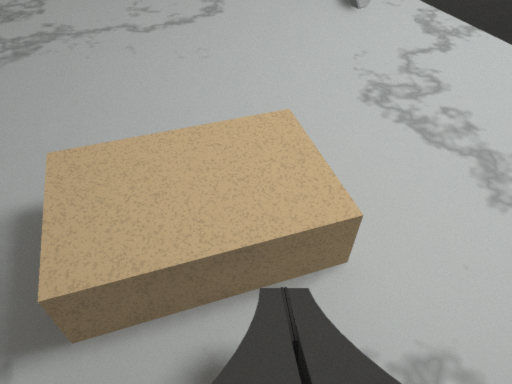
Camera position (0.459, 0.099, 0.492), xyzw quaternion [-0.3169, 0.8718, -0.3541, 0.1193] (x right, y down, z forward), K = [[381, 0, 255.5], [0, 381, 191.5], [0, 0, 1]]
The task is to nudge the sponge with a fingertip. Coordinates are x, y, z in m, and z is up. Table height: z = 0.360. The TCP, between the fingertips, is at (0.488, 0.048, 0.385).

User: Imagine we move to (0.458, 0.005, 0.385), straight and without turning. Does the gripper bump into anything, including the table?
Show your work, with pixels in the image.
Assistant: Path of the gripper's tip: (283, 299) to (430, 261)
Height above the table: 0.025 m to 0.025 m
Nothing is in the way.
Answer: No
